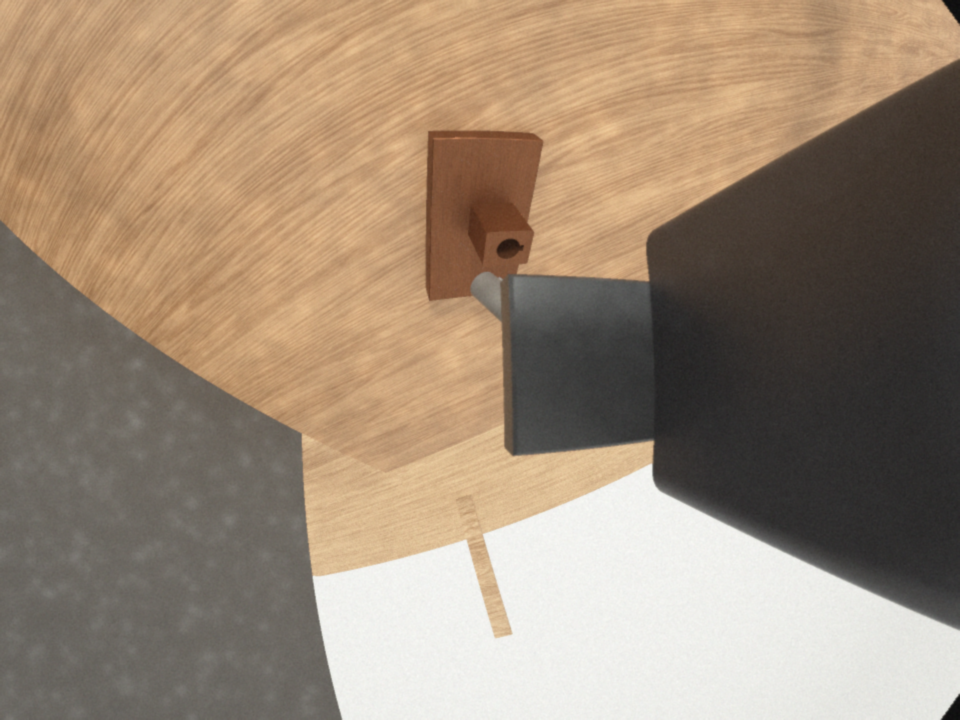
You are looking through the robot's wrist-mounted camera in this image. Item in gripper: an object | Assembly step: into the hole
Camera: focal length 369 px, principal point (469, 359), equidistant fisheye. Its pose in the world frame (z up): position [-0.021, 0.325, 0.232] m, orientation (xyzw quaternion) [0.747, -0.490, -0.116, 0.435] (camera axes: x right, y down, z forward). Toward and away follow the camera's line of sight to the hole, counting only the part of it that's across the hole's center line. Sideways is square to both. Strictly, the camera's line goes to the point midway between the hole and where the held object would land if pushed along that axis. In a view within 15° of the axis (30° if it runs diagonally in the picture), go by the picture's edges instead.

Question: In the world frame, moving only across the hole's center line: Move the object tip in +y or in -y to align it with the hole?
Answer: -y

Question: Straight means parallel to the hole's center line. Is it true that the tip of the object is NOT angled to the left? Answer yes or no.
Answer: no

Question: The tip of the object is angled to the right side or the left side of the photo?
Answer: It is angled to the left side.

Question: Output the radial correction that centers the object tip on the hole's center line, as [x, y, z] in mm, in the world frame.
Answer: [4.5, -31.1, 0.0]

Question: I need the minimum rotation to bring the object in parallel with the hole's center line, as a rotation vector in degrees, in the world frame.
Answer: [-11, -14, 0]

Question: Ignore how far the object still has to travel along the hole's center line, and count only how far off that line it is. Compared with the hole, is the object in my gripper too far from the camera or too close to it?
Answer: It's too close to the camera.

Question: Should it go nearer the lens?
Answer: No

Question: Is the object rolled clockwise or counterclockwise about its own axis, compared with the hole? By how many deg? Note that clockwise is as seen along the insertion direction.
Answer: 1° counterclockwise

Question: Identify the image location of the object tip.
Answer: (483, 285)

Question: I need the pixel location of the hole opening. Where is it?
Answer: (508, 248)

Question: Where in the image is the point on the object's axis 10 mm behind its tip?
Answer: (494, 295)

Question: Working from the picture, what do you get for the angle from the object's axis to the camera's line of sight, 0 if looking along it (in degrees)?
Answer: 45

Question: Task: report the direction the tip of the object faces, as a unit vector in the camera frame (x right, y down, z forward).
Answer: [-0.51, -0.60, 0.61]

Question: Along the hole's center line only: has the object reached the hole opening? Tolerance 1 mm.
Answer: no

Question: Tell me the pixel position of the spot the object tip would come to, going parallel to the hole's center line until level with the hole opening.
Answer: (462, 238)

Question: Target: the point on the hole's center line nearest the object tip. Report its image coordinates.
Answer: (534, 294)

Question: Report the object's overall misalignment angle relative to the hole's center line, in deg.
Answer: 18
